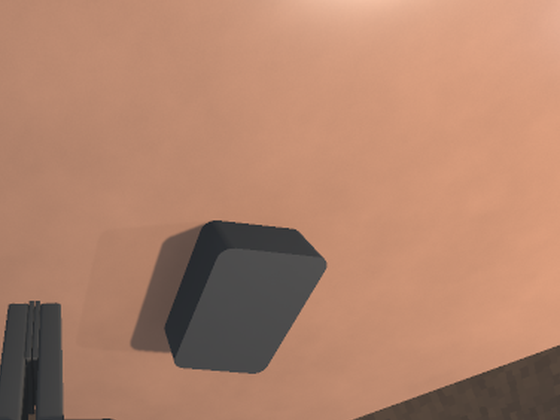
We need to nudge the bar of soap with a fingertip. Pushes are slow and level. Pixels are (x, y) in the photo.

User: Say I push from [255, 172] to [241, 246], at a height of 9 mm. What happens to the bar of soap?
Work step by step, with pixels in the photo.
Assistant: In the photo, it goes mostly down.
The center of mass is at [235, 301]. Projected to the push's height, it's at [232, 296].
The push's line passes through the center of mass.
Pushing down, through the center of mass, slides it with almost no turn.
Answer: It slides along with almost no turn.
